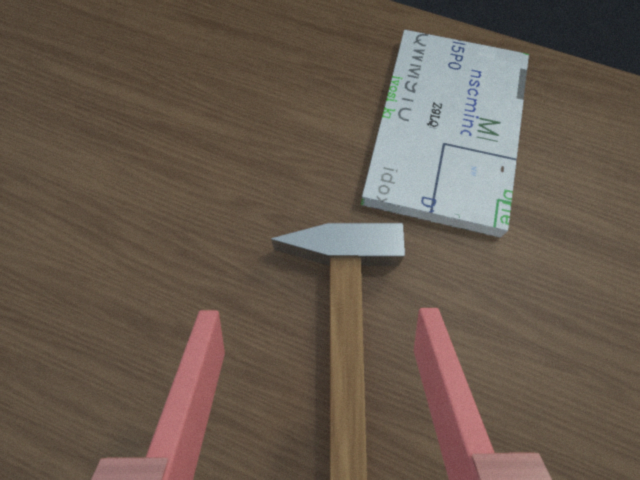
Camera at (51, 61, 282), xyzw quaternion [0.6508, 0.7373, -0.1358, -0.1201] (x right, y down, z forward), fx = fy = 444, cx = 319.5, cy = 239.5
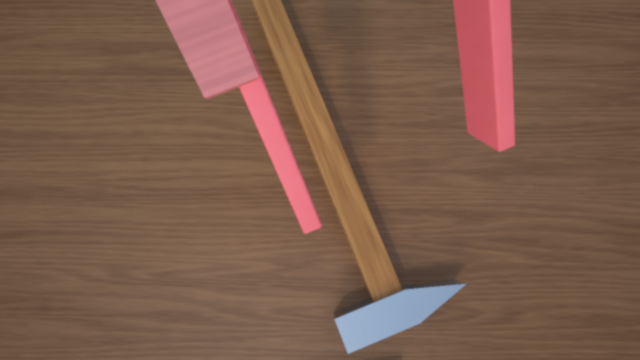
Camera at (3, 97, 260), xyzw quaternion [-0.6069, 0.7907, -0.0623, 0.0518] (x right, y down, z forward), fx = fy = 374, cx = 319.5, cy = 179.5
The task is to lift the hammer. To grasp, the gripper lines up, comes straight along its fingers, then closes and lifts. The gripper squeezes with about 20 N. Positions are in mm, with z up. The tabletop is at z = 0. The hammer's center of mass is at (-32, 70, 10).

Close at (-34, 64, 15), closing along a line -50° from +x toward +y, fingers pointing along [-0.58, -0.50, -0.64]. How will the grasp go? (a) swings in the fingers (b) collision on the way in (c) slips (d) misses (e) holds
b
